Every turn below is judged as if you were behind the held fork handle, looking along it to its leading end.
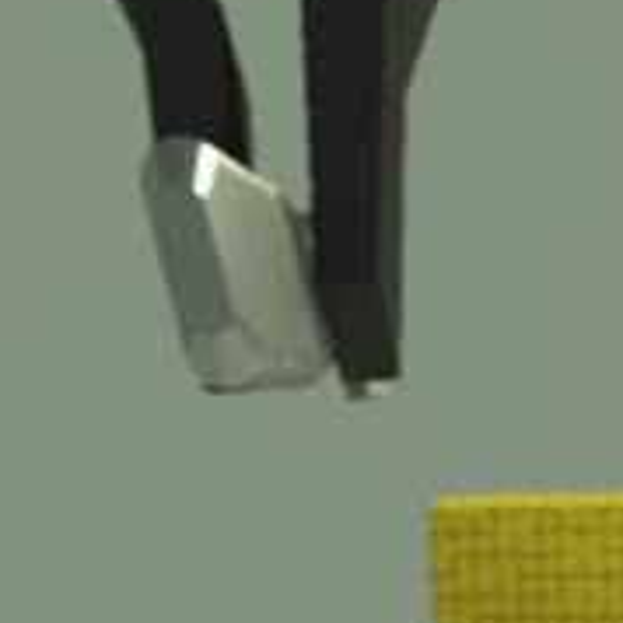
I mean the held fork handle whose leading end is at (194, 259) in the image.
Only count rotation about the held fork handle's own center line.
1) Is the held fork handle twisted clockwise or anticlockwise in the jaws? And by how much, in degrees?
10° clockwise
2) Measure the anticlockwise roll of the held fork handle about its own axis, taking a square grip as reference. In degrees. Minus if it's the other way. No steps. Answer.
-10
